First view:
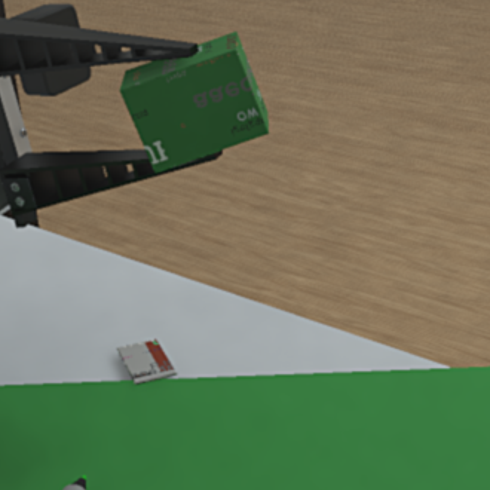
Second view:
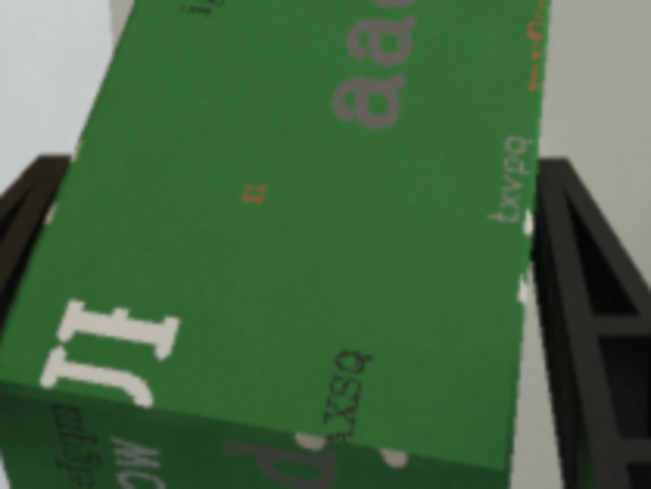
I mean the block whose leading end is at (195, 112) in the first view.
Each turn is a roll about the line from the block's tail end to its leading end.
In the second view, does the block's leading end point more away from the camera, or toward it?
Away
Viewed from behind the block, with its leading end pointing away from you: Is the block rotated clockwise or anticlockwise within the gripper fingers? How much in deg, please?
8° clockwise
